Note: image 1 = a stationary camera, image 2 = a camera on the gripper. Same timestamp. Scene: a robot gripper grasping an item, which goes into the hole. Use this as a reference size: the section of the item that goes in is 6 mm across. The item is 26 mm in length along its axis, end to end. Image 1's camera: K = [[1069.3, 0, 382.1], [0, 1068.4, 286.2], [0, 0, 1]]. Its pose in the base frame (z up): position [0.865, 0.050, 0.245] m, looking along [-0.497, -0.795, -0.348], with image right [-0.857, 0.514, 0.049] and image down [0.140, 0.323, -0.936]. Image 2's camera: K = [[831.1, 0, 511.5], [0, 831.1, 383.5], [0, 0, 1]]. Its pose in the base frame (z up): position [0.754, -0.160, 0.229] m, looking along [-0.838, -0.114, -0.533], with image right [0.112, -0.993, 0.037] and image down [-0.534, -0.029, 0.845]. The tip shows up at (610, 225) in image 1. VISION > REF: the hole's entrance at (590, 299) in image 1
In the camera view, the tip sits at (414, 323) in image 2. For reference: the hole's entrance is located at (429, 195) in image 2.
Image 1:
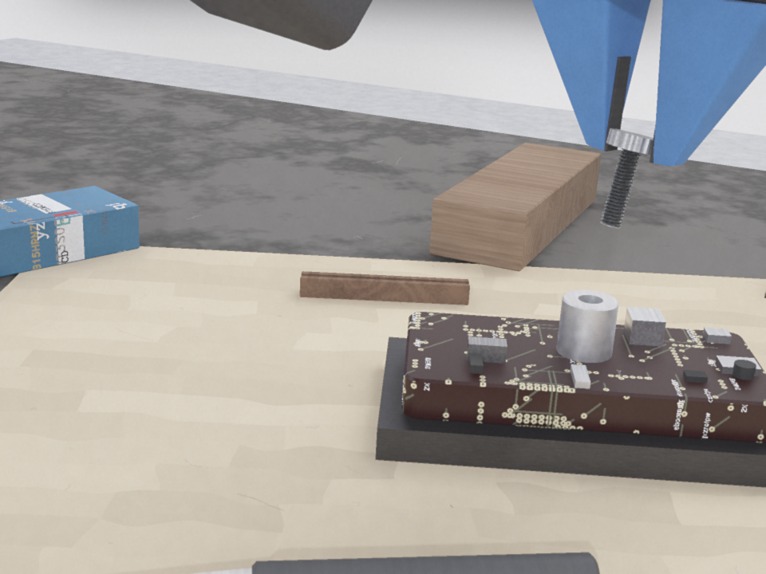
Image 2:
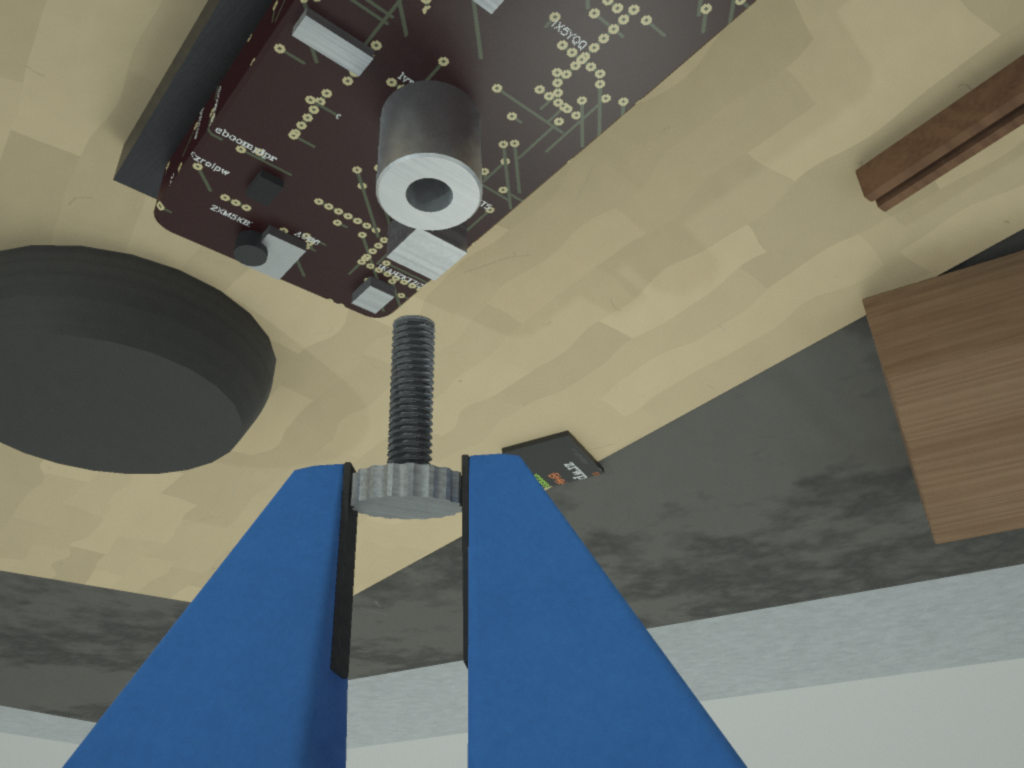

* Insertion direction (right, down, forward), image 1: [-0.05, 0.94, 0.35]
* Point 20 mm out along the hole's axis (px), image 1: (598, 232)
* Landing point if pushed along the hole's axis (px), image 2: (418, 205)
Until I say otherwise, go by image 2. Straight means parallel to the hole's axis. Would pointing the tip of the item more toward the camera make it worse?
Yes
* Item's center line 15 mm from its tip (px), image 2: (410, 426)
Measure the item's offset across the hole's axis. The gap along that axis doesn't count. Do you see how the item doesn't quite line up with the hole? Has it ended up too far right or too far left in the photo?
It's ended up too far left.
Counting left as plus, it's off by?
2 mm
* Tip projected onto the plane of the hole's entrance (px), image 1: (600, 300)
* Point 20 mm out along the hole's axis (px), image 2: (426, 300)
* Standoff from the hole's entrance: 22 mm
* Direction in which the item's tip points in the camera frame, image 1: [-0.22, 0.94, 0.24]
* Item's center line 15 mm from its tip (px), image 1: (625, 173)
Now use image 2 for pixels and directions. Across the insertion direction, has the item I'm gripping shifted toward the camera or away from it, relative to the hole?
It has shifted away from the camera.
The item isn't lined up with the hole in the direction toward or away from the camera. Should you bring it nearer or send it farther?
Nearer
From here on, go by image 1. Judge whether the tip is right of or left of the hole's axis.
Right
